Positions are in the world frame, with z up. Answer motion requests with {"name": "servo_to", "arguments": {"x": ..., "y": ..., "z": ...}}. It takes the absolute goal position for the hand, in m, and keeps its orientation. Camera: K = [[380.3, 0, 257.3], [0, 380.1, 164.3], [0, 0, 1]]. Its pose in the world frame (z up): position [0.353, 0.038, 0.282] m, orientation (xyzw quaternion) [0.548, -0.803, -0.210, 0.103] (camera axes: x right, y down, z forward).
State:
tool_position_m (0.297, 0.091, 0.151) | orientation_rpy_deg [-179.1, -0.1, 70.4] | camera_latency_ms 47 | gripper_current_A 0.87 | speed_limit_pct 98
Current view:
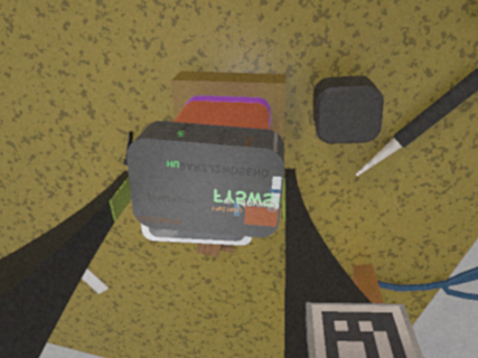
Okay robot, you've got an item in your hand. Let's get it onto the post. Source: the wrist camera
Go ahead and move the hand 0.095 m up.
{"name": "servo_to", "arguments": {"x": 0.297, "y": 0.091, "z": 0.246}}
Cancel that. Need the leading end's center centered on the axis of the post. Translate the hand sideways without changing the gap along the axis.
{"name": "servo_to", "arguments": {"x": 0.279, "y": 0.109, "z": 0.151}}
